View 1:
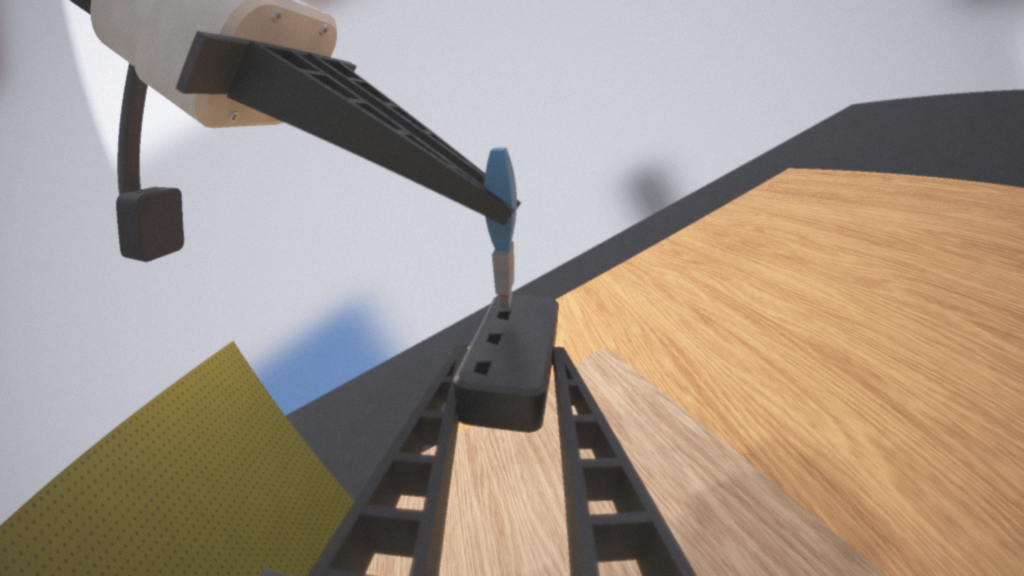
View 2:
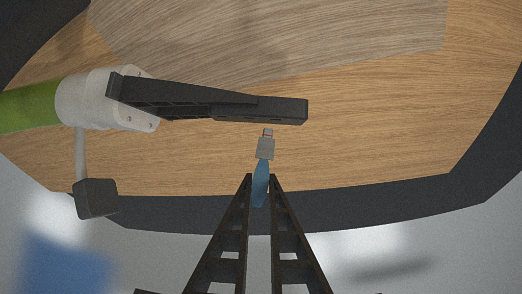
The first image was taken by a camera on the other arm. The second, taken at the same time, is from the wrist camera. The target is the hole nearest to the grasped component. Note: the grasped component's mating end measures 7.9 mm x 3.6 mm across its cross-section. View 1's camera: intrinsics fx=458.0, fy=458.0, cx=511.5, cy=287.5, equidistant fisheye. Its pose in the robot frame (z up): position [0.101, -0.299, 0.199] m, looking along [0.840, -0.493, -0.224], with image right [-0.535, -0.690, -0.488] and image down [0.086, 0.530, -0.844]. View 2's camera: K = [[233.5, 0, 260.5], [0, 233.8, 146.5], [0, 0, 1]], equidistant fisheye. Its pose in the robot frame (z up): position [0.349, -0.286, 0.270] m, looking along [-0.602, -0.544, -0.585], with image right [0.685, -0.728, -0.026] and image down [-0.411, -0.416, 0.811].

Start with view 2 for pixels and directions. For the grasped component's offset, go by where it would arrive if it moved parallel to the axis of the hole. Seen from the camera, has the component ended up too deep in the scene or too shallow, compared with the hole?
Too deep
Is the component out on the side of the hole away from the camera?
Yes
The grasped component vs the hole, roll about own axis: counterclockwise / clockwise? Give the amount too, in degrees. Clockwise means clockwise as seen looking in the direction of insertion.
0°
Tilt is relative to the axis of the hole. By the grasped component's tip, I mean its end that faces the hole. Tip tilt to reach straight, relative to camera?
4° toward the camera.
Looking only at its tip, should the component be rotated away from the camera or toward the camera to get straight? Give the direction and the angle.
Toward the camera, 4°
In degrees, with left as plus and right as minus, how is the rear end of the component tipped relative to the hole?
+5°
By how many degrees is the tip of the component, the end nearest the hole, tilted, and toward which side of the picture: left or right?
5° to the right
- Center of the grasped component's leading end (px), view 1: [506, 304]
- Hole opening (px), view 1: [503, 314]
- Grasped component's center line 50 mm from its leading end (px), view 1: [499, 176]
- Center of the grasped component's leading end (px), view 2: [268, 128]
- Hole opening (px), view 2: [275, 119]
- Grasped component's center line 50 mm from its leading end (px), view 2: [258, 194]
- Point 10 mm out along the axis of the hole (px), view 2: [275, 132]
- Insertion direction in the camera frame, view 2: [0.06, -1.00, 0.07]
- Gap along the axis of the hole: 7.0 mm
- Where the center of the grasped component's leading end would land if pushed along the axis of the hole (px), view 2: [269, 119]
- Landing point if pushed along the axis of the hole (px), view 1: [505, 320]
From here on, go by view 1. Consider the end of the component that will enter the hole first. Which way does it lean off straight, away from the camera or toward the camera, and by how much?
Away from the camera, 5°
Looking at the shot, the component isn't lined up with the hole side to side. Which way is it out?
Right
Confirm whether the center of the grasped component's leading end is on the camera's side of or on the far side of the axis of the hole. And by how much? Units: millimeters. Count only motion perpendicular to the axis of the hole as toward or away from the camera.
Camera's side, 5.4 mm
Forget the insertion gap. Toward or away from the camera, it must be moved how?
Away from the camera
